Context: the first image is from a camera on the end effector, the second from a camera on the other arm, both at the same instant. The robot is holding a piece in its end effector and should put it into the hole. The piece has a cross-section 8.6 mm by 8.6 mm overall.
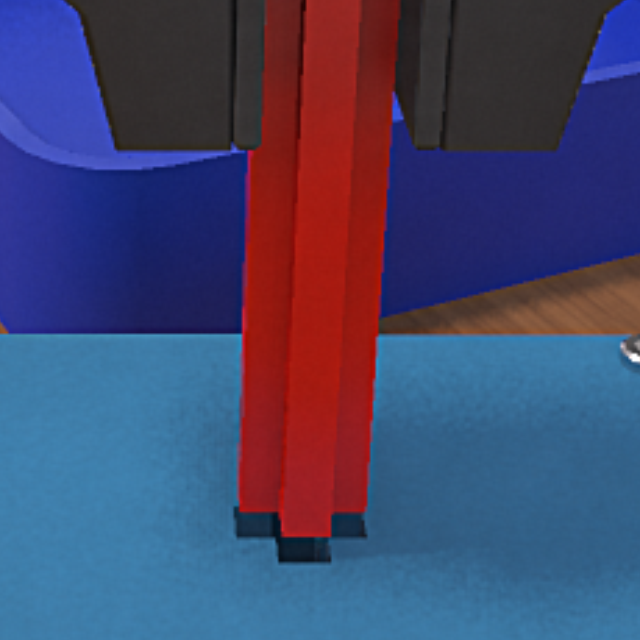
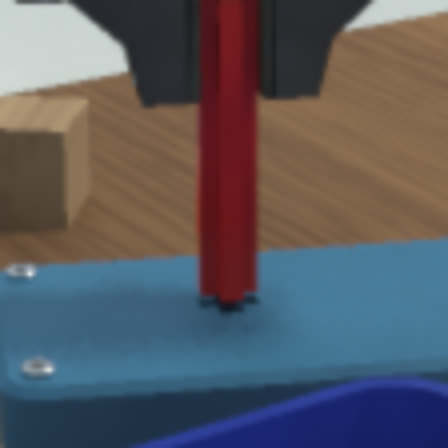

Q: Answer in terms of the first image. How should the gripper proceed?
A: It's lined up and straight, so guide it straight in.
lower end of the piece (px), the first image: (300, 501)
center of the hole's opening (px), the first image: (299, 522)
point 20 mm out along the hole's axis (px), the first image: (310, 266)
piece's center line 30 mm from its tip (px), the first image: (320, 98)
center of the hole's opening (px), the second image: (227, 300)
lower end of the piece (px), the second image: (227, 290)
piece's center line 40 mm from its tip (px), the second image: (225, 29)
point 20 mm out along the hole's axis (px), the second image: (227, 173)
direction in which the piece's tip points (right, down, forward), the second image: [0.04, 0.96, 0.29]
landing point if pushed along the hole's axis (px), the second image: (227, 301)
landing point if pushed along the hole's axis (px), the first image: (299, 521)
